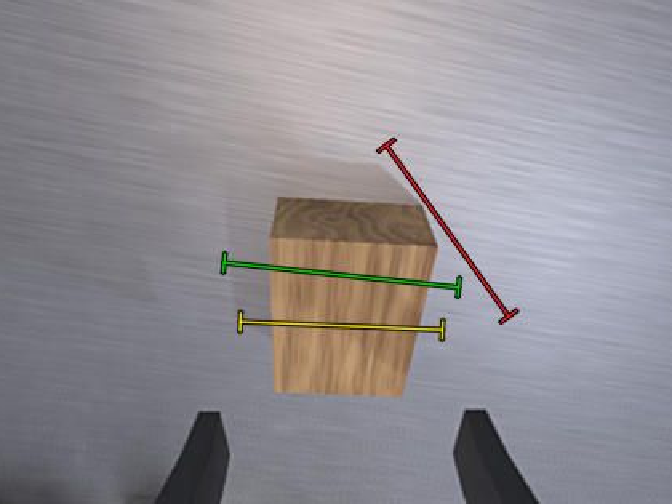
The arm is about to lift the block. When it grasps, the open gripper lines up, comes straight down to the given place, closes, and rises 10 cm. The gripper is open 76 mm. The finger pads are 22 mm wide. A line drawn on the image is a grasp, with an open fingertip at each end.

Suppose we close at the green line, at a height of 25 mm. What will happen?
It's held firmly, and lifts cleanly.
